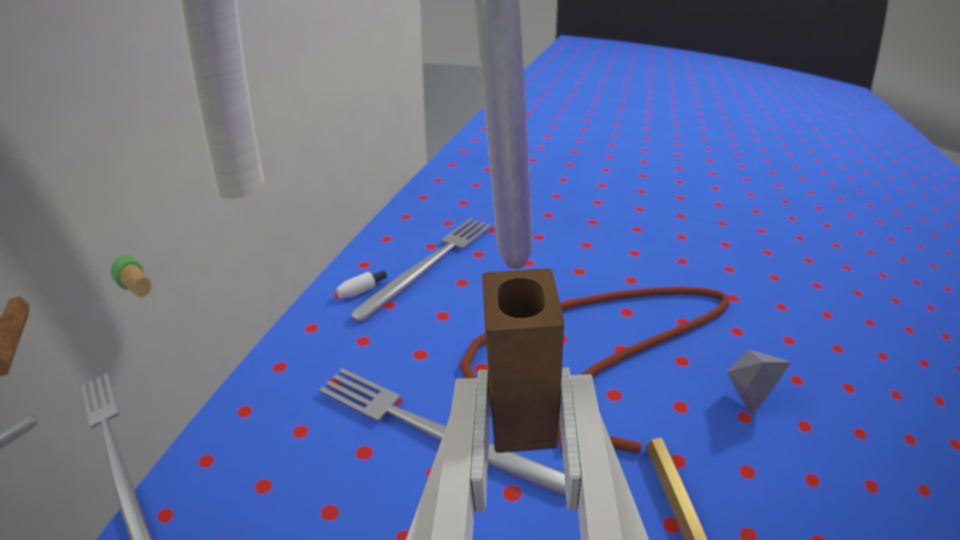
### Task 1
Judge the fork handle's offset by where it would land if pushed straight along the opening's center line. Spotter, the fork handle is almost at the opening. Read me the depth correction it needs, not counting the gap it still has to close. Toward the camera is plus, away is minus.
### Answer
-2.6 mm

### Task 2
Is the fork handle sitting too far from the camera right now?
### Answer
No

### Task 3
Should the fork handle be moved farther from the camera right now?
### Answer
Yes

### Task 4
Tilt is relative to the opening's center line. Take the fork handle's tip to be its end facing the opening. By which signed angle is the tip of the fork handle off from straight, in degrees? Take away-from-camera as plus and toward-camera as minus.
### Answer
+3°

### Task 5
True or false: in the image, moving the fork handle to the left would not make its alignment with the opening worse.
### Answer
False

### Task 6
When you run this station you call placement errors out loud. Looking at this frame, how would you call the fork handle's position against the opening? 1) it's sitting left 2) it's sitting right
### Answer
1
